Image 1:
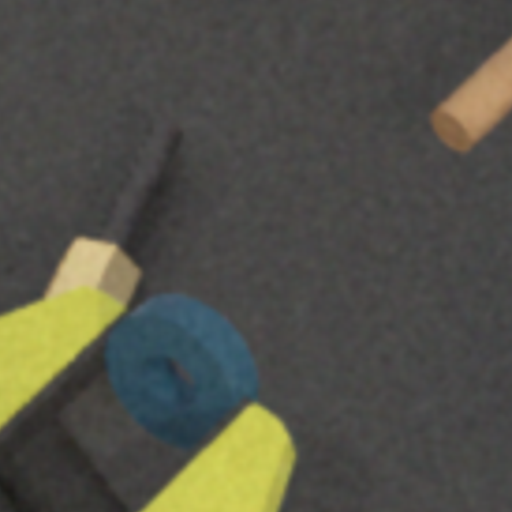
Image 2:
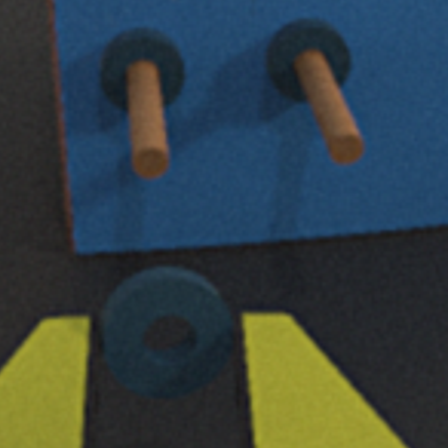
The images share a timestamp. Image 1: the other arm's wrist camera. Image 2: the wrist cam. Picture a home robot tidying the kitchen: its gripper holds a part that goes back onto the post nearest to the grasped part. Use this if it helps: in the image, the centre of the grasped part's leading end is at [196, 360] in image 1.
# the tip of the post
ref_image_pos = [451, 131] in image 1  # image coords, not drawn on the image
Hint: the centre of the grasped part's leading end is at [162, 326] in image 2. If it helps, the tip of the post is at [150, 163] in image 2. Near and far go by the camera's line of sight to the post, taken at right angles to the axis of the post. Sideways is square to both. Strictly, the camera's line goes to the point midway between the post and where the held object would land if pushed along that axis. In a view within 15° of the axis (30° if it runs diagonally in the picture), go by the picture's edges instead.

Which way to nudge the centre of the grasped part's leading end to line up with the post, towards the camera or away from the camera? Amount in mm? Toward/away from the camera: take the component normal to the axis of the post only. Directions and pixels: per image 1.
1 mm away

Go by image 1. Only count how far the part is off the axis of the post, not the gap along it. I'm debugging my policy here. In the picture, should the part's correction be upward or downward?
Downward

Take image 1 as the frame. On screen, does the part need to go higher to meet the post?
No

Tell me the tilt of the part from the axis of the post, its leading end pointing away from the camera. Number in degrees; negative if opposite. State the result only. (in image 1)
19

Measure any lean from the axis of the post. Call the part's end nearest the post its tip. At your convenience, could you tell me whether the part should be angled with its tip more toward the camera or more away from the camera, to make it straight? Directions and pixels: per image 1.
Toward
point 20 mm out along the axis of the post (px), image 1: [339, 236]
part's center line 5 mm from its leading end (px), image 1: [169, 383]
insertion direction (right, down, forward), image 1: [0.59, -0.63, 0.51]
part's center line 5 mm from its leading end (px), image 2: [169, 340]
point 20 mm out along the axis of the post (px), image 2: [157, 231]
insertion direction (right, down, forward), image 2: [-0.03, -0.36, 0.93]
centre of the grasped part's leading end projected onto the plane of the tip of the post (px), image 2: [147, 158]
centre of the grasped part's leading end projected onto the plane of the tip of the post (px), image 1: [447, 123]

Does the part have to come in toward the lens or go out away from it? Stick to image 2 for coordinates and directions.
out

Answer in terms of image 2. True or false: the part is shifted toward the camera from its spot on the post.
True
